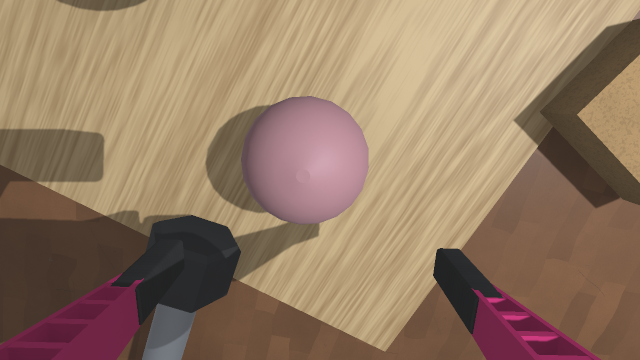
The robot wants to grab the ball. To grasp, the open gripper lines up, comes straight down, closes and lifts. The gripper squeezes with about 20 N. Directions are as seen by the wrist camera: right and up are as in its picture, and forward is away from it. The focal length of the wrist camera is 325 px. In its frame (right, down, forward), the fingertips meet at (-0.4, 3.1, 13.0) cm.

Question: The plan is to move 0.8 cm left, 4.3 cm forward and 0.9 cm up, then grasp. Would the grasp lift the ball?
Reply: No.

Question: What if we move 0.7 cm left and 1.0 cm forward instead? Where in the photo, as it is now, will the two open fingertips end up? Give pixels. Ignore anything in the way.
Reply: (177, 249) and (410, 256)

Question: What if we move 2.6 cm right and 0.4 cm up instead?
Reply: (249, 244) and (498, 252)

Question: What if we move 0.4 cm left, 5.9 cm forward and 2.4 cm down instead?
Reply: (220, 273) and (392, 278)

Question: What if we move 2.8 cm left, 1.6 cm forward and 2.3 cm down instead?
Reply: (136, 297) and (360, 304)
